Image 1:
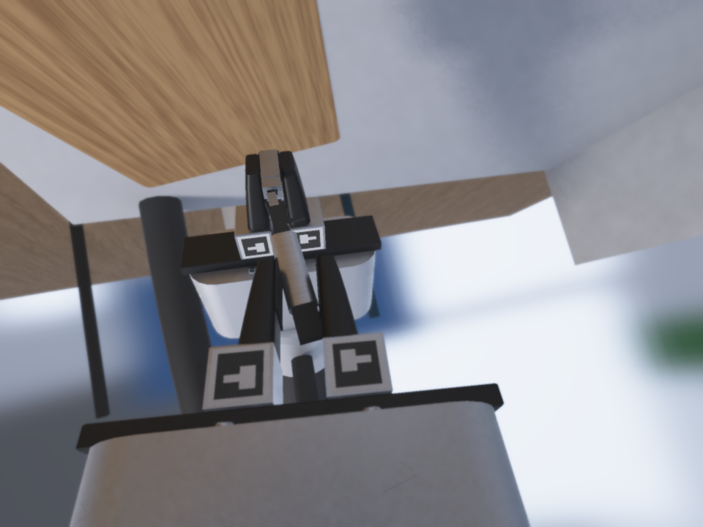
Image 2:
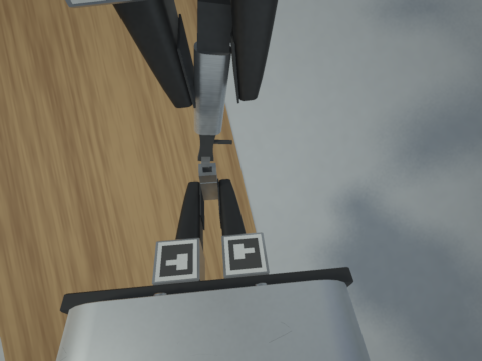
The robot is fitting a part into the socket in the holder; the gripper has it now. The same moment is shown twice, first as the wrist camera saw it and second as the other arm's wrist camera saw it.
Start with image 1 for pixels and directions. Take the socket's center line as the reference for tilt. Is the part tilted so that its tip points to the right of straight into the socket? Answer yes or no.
no
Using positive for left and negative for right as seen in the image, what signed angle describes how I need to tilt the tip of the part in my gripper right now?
-7.3°
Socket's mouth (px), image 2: x=207, y=169
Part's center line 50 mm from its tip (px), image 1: x=300, y=296
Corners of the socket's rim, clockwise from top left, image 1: x=267, y=190, x=277, y=189, x=278, y=194, x=268, y=195
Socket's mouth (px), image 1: x=272, y=192
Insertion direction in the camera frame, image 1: [-0.19, -0.80, 0.57]
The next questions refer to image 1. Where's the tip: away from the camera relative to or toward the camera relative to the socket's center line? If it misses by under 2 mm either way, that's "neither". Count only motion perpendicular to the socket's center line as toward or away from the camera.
neither
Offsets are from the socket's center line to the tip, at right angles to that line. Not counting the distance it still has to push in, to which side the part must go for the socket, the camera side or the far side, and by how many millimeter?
To the far side, 0.9 mm.
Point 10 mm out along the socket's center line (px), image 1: x=274, y=210
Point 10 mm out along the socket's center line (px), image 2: x=205, y=156
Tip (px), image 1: x=271, y=194
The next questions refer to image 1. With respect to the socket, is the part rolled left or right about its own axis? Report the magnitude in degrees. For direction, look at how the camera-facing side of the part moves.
Unclear from this view: somewhere between 19.0° left and 15.0° right. I'd look again from closer, or from another side.
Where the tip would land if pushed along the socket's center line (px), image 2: x=205, y=167
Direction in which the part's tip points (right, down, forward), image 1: [-0.31, -0.78, 0.55]
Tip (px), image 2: x=205, y=165
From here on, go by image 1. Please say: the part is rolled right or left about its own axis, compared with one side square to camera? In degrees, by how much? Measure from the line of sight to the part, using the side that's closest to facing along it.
Hard to tell from this view: probably between 11.0° left and 25.0° right. A closer look or another angle would help.
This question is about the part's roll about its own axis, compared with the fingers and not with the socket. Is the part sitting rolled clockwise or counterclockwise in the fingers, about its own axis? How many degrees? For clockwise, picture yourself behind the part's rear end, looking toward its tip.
Hard to tell from this view: probably between 10.0° clockwise and 24.0° counterclockwise. A closer look or another angle would help.
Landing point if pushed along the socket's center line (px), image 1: x=270, y=191
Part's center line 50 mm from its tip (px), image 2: x=211, y=63
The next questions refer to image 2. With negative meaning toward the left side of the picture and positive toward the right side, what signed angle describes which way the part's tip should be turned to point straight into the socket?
+7.3°
